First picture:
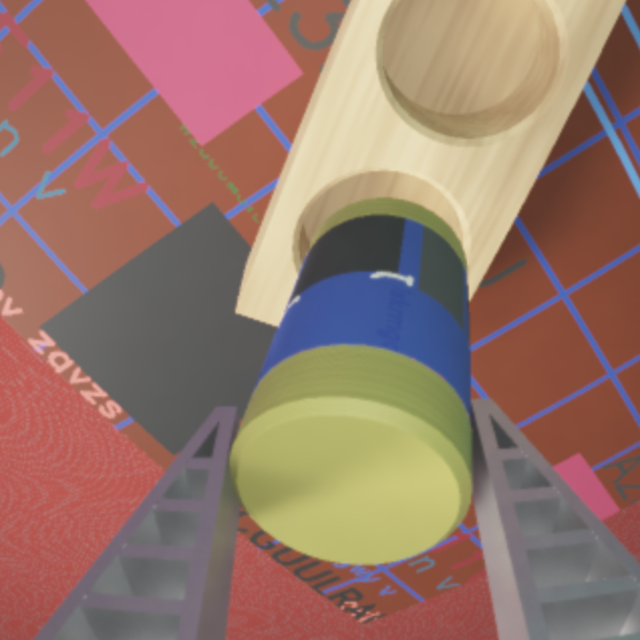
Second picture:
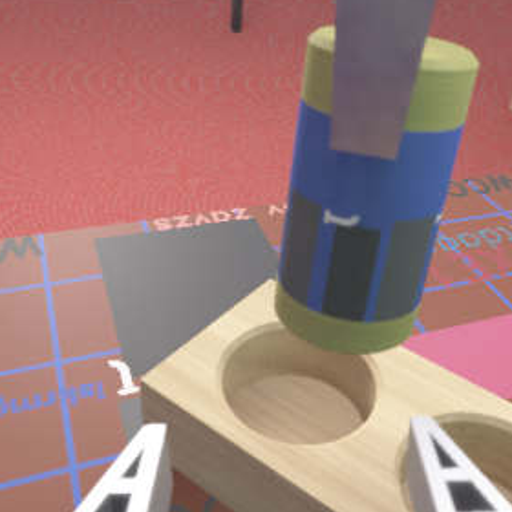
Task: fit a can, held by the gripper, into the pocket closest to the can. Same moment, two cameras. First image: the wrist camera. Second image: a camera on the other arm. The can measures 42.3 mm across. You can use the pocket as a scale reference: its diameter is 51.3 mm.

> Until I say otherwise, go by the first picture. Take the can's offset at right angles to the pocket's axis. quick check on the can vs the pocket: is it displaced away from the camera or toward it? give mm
toward the camera, 10.2 mm

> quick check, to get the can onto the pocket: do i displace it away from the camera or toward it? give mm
away from the camera, 10.2 mm

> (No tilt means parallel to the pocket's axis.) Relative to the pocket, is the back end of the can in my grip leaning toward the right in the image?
No

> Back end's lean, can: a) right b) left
b

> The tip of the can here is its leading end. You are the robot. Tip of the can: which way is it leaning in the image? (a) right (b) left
a
